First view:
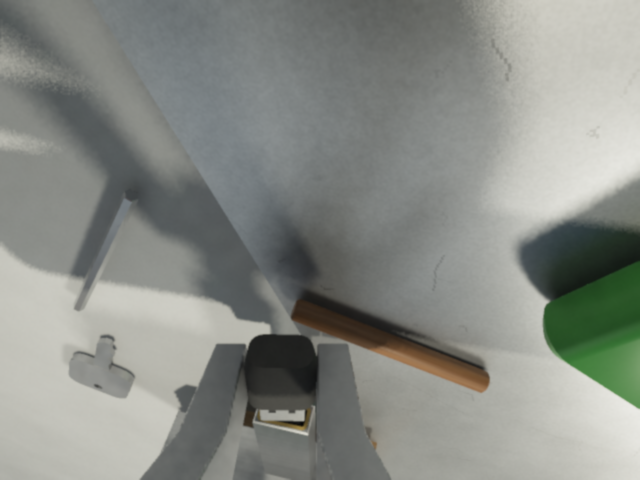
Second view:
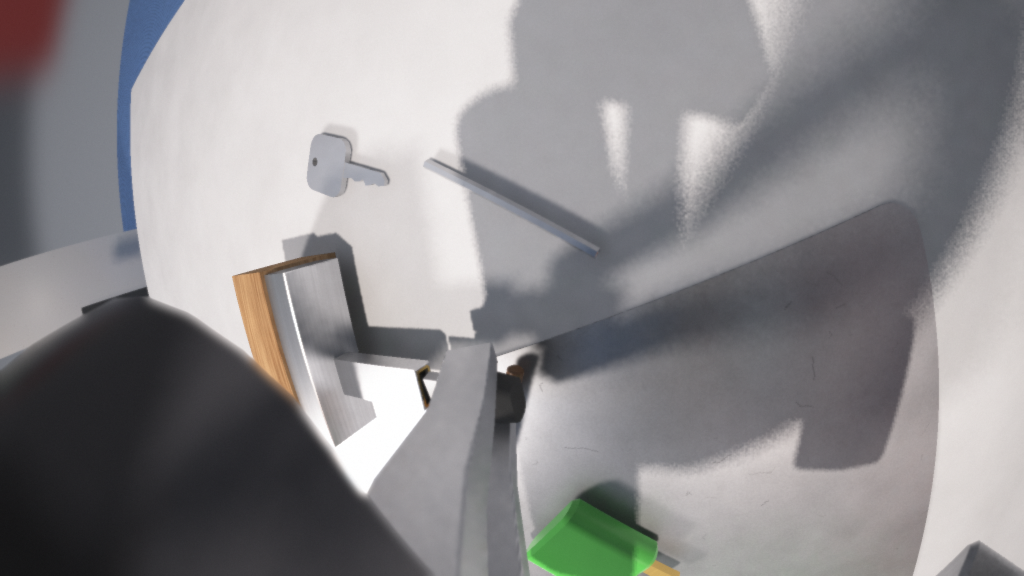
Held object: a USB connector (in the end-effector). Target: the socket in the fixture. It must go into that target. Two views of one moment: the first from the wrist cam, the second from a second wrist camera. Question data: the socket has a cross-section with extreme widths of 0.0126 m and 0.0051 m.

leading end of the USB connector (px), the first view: (282, 413)
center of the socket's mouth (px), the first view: (284, 413)
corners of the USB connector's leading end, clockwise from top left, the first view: (261, 404), (304, 405), (304, 421), (260, 420)
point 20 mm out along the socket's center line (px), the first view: (279, 380)
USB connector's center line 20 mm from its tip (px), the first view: (281, 377)
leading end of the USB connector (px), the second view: (431, 388)
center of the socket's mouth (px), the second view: (426, 386)
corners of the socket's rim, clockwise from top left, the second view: (418, 373), (427, 367), (434, 398), (426, 405)
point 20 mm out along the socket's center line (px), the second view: (475, 392)
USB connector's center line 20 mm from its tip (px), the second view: (482, 395)
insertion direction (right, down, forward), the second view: [-0.90, 0.03, 0.44]
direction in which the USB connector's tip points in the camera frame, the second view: [-0.91, 0.00, 0.40]
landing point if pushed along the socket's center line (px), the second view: (425, 387)
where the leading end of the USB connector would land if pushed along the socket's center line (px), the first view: (283, 416)
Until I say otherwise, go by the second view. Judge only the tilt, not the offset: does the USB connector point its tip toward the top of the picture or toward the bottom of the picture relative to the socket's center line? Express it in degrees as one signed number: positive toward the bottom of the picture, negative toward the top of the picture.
-0.6
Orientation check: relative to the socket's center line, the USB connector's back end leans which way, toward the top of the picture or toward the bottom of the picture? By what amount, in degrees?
0.6° down
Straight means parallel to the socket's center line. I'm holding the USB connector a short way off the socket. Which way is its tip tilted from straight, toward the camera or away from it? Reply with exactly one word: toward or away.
toward
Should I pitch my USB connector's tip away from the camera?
Yes.
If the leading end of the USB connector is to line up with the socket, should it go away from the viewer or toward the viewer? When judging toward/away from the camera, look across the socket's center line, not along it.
away
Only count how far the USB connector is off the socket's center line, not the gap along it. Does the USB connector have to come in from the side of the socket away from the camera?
No
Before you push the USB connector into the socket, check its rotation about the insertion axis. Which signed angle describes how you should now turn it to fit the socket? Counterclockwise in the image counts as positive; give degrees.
-12.7°
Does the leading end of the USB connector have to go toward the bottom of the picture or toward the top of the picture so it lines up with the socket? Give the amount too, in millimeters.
0.5 mm up
